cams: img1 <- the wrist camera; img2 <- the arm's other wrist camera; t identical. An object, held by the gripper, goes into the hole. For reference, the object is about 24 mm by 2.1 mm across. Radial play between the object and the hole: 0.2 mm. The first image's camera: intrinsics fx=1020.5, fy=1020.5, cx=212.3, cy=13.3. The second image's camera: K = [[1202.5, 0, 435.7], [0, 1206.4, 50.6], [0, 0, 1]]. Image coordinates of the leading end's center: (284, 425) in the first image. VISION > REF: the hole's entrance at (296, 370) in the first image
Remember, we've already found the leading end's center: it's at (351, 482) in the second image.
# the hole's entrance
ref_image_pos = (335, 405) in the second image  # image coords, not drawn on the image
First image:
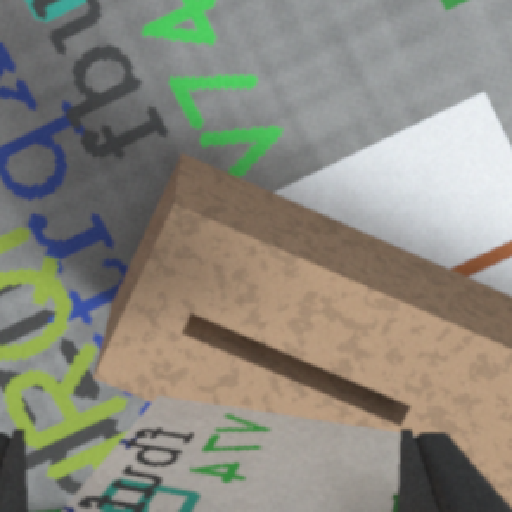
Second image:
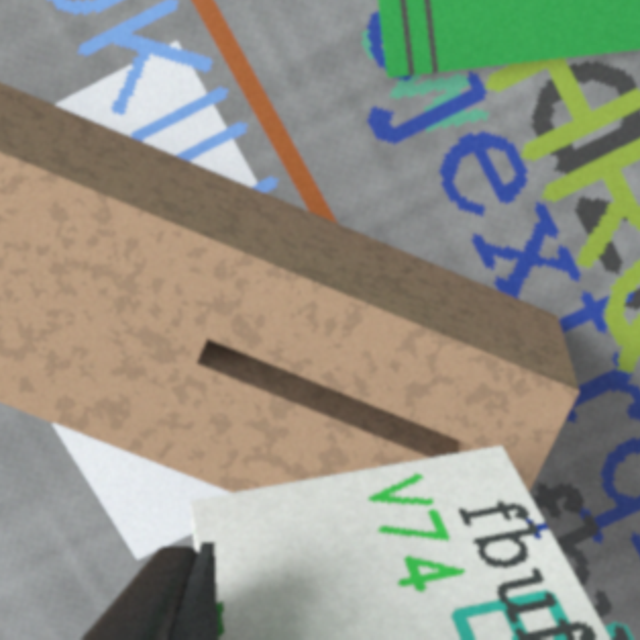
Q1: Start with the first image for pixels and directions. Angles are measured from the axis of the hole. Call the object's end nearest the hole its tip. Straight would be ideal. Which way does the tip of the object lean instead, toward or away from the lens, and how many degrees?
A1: Away from the lens, 9°

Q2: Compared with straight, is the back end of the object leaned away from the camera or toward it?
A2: Toward the camera

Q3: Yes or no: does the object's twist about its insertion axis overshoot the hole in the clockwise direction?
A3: No

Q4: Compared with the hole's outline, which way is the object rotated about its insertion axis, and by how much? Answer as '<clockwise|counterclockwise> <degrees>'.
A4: counterclockwise 24

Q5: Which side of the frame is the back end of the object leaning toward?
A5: Left

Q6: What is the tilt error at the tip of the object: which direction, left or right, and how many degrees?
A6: Right, 15°

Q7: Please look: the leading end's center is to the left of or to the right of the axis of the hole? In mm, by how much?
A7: 1.8 mm left

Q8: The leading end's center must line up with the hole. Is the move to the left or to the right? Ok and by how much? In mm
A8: 1.8 mm right

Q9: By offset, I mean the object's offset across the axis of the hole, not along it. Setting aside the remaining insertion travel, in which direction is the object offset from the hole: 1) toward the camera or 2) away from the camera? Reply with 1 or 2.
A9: 1
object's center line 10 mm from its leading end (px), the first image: (256, 478)
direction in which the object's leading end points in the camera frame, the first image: [0.29, -0.05, 0.96]
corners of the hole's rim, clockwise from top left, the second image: (207, 338), (473, 445), (461, 470), (196, 363)
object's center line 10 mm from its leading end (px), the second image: (384, 574)
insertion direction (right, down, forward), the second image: [-0.02, -0.19, 0.98]
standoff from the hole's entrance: 10.8 mm
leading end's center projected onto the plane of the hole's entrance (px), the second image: (357, 412)
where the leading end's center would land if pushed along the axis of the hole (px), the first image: (278, 363)

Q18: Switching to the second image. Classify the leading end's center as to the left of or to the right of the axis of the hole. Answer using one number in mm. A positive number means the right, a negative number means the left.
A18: 1.9

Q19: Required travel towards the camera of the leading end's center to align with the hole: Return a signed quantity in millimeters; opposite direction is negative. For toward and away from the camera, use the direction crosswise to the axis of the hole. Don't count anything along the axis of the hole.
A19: 0.5
